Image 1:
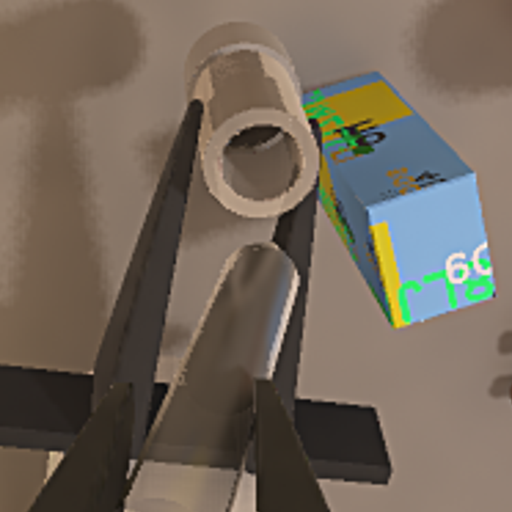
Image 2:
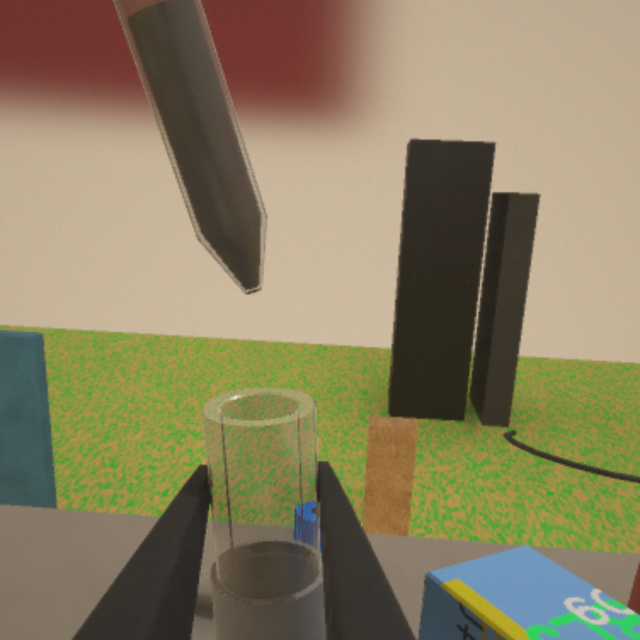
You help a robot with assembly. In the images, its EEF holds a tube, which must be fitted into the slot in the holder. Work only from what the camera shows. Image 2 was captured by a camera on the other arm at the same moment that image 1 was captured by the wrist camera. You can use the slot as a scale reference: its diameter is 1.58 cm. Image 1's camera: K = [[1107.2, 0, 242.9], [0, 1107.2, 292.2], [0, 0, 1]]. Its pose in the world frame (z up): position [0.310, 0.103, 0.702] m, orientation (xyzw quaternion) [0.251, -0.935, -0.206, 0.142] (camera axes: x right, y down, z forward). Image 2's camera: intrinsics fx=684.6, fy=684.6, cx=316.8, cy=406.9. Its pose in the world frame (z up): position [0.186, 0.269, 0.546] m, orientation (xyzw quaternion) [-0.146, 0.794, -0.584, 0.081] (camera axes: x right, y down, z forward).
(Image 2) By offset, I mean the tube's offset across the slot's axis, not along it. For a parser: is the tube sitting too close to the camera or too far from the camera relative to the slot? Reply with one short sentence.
It is too close to the camera.
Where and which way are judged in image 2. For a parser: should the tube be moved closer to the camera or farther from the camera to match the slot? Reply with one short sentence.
It should be moved farther from the camera.
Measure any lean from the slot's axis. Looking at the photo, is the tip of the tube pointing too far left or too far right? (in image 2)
It's pointing too far right.
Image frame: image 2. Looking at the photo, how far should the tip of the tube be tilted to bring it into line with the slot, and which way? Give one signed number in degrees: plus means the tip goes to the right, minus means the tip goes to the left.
-15°
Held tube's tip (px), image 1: (270, 251)
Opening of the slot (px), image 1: (261, 164)
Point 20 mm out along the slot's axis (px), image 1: (272, 206)
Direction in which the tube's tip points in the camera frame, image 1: [0.17, -0.43, 0.88]
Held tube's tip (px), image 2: (253, 291)
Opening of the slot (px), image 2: (259, 405)
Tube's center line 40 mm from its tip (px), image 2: (174, 52)
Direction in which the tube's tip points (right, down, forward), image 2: [0.28, 0.90, 0.34]
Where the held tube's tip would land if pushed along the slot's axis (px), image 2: (260, 417)
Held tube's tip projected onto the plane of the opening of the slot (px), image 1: (257, 196)
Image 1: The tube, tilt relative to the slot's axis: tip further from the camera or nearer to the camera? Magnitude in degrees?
Further, 6 deg
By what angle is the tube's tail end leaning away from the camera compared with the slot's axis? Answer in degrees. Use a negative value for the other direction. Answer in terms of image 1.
-6
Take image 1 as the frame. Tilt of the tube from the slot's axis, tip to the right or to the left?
Right
